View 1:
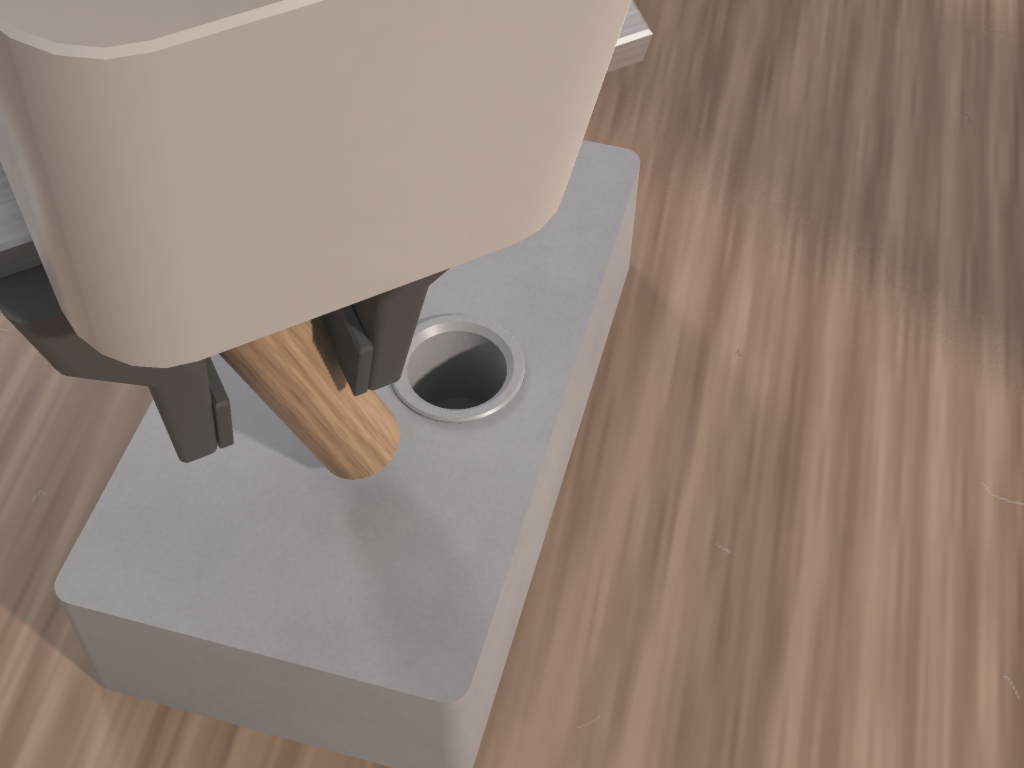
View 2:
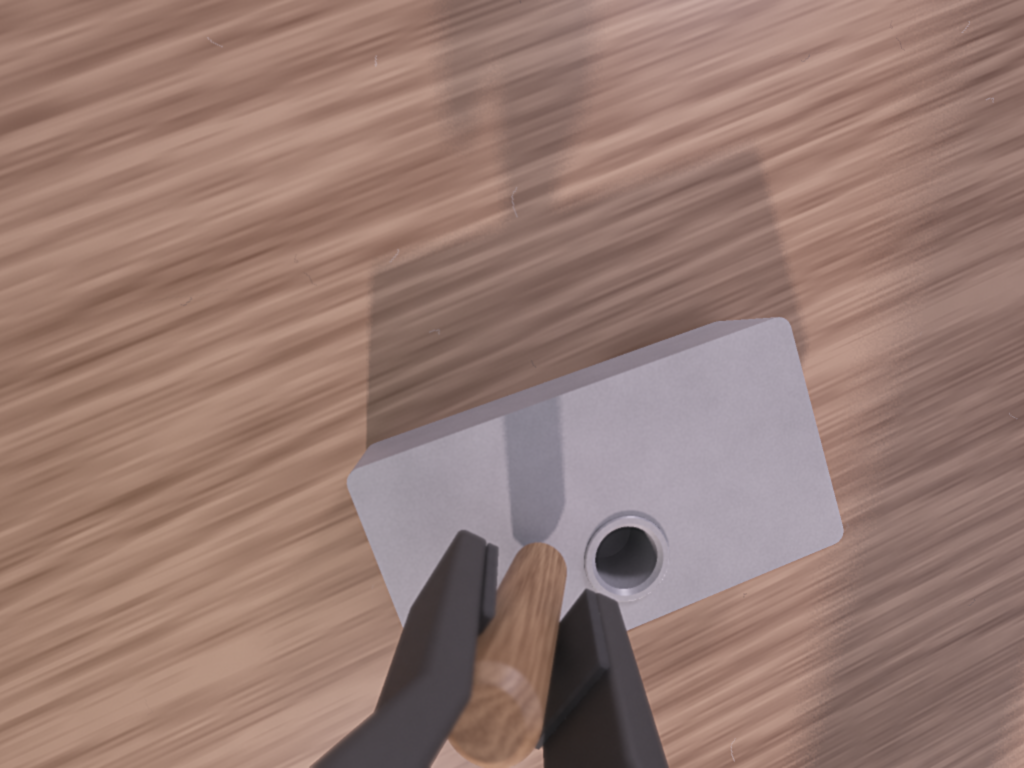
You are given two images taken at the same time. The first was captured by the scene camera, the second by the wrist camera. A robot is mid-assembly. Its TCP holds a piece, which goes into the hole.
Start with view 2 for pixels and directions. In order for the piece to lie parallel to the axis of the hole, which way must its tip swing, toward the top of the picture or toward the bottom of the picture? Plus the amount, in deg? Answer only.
8 degrees up
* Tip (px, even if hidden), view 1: [363, 445]
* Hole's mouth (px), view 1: [456, 365]
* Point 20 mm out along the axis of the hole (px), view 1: [454, 289]
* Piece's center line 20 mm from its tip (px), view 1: [317, 391]
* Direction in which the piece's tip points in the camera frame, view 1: [0.27, 0.45, 0.85]
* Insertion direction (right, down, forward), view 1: [-0.01, 0.61, 0.79]
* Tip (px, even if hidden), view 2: [540, 568]
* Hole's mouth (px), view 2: [628, 559]
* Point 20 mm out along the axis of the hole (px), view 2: [659, 597]
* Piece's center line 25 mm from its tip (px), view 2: [527, 606]
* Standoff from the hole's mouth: 3.6 mm
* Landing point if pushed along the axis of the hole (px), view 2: [537, 561]
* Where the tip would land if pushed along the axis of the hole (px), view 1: [365, 457]
